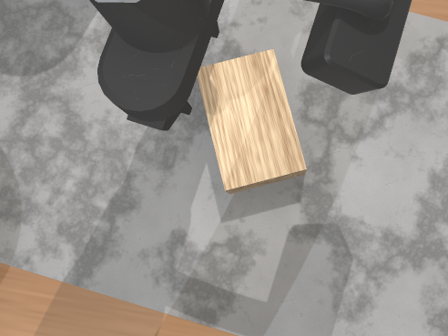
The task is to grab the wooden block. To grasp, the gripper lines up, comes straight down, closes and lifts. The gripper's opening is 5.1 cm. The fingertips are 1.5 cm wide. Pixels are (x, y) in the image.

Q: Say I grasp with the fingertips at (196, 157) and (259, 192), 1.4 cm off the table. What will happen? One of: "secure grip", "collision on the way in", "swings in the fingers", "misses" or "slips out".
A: collision on the way in
